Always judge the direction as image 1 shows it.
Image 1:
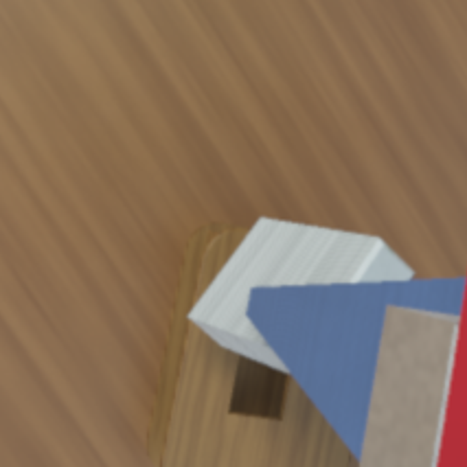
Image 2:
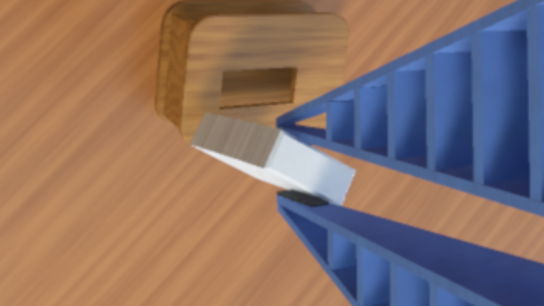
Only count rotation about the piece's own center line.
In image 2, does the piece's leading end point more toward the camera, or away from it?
Away

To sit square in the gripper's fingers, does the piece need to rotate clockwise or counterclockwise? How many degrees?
29.3 deg counterclockwise

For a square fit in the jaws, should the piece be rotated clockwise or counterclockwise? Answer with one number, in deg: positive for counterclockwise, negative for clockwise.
29.3
